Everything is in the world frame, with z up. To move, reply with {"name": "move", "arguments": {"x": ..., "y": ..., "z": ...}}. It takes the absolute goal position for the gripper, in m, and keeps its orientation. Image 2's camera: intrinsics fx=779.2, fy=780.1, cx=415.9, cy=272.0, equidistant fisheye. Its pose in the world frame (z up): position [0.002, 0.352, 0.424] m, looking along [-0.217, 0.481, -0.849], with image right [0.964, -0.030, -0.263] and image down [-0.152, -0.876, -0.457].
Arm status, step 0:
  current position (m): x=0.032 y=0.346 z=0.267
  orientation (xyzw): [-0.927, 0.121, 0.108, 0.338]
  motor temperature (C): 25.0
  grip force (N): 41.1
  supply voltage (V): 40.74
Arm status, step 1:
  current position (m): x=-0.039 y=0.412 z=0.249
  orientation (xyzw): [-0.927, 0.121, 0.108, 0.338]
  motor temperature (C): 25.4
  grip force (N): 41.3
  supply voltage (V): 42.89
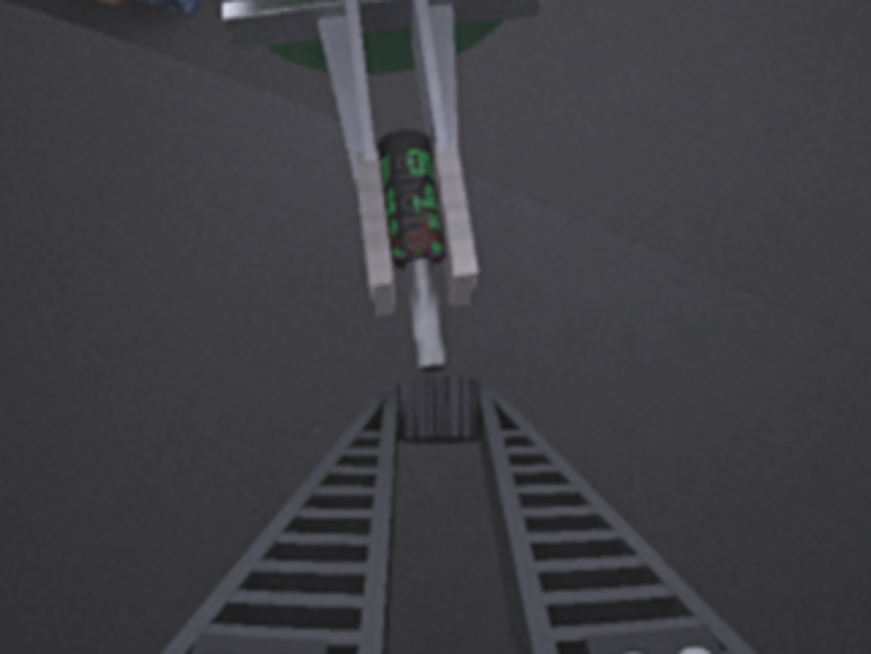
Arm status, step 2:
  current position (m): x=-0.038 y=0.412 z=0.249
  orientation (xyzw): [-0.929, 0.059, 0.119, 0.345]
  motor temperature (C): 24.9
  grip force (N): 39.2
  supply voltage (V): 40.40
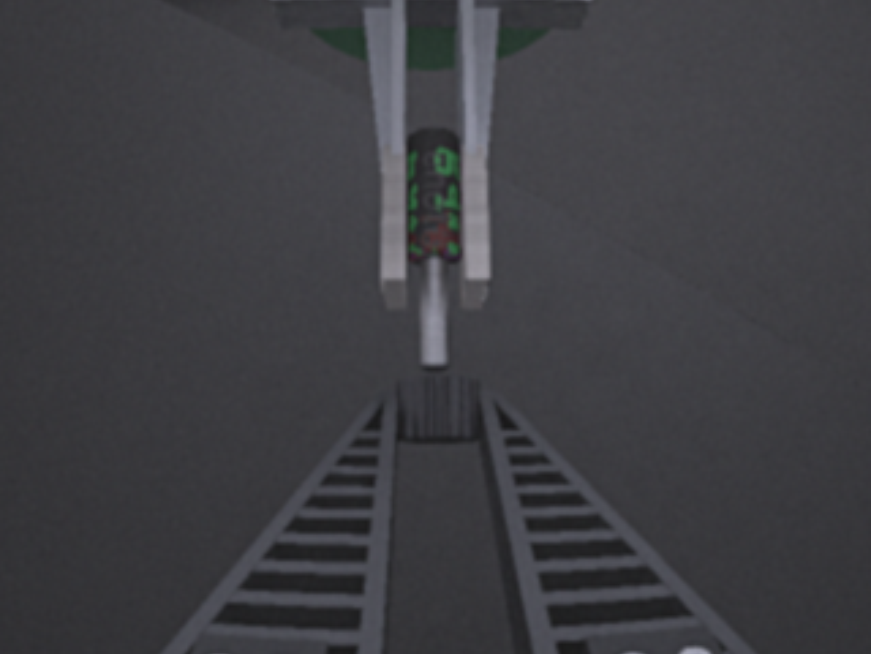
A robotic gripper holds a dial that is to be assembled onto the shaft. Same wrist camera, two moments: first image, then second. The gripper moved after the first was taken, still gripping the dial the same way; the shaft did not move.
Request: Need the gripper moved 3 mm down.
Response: {"name": "move", "arguments": {"x": -0.038, "y": 0.412, "z": 0.246}}
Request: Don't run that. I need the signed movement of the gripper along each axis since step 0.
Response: x=-0.070 y=0.066 z=-0.018
